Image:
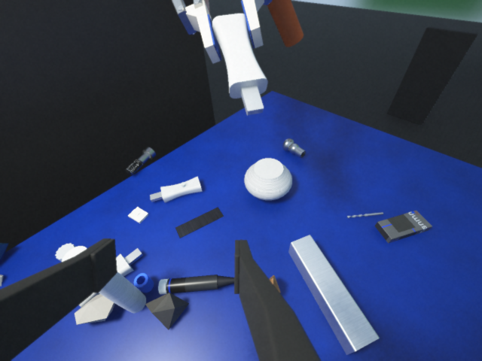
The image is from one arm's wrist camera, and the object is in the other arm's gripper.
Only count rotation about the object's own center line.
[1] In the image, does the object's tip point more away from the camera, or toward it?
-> Toward
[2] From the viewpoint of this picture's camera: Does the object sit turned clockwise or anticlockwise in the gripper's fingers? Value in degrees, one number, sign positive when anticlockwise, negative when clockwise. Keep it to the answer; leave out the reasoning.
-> -17
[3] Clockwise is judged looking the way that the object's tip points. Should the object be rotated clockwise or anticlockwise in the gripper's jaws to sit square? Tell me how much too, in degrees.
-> Clockwise, 17°
